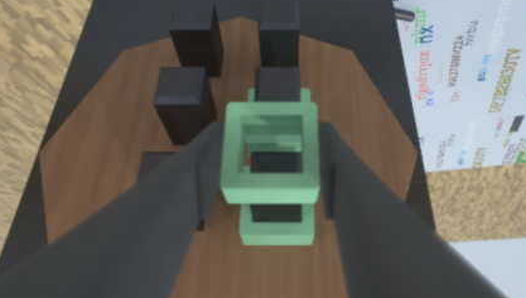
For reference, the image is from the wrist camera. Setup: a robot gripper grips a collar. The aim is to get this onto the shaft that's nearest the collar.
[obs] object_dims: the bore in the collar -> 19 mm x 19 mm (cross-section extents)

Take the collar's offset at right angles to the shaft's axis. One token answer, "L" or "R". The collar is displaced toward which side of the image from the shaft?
L
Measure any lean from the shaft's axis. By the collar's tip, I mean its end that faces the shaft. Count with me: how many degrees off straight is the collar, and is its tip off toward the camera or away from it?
4 degrees, away from the camera.
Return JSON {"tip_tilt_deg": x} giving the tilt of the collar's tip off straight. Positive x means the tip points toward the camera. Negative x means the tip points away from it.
{"tip_tilt_deg": -4}
